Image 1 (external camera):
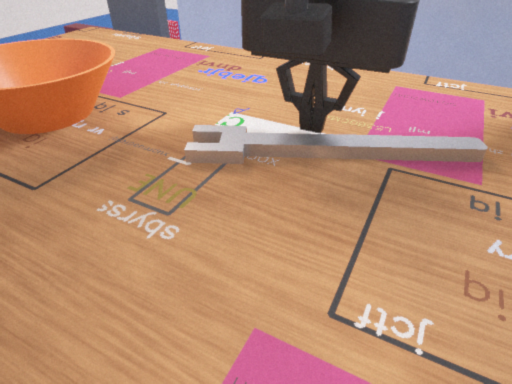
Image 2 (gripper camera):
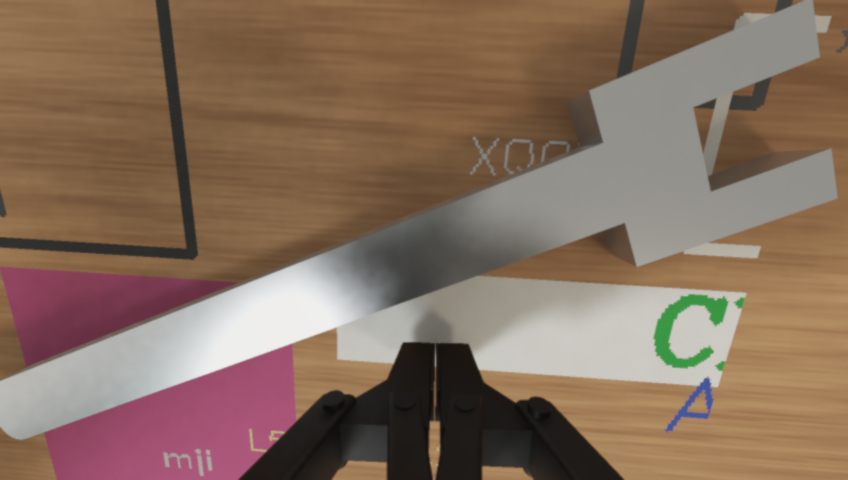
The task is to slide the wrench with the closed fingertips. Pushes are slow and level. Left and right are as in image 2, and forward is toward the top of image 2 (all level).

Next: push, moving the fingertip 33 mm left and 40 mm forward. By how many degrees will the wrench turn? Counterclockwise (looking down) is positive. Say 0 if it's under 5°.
-17
